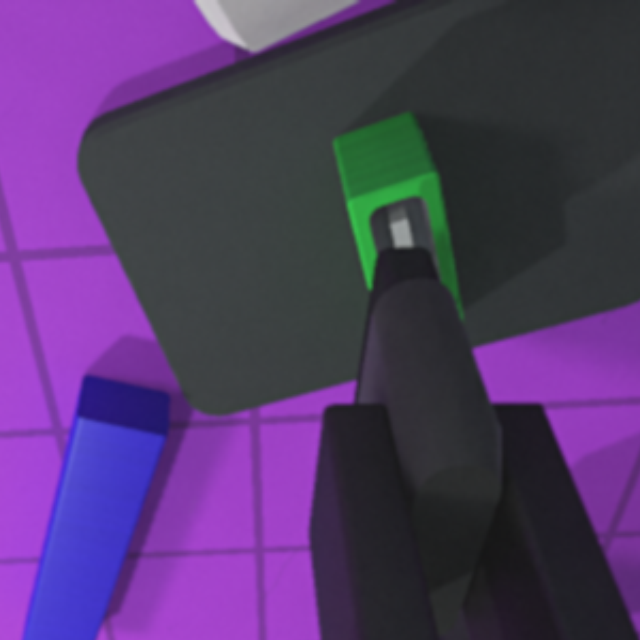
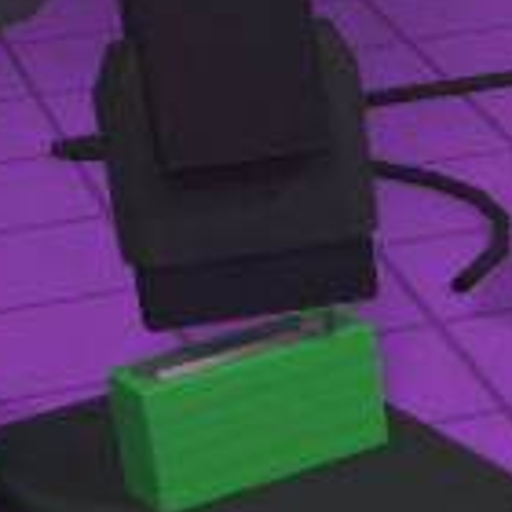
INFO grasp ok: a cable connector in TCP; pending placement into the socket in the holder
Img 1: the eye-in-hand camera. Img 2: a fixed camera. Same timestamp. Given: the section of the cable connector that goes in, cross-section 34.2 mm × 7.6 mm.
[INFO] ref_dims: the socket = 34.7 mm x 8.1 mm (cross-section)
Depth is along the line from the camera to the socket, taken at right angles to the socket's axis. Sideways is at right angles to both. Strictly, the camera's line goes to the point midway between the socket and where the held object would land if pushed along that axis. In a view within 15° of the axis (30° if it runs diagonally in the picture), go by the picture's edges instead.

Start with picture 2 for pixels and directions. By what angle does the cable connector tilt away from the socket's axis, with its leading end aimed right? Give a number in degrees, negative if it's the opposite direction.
0
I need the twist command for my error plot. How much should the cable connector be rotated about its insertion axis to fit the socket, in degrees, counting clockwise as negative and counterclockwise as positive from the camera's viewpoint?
19°
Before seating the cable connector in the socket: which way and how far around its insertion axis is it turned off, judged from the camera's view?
clockwise 19°
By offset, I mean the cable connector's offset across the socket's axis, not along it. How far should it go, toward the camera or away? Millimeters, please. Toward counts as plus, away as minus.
-4.8 mm
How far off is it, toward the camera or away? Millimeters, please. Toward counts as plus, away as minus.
+4.8 mm
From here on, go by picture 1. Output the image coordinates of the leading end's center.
(386, 351)
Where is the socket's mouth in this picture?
(416, 303)
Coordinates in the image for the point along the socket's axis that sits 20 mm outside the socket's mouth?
(441, 388)
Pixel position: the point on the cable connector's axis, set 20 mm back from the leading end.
(408, 443)
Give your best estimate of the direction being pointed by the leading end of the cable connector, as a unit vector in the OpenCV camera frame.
[0.01, -0.73, 0.68]
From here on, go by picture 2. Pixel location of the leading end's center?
(261, 307)
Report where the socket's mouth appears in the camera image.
(241, 345)
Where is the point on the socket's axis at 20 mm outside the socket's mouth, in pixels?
(221, 217)
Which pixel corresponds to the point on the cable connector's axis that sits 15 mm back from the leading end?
(246, 209)
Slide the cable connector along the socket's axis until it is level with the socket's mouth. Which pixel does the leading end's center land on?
(268, 354)
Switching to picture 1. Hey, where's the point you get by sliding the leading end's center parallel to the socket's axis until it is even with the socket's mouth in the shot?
(379, 322)
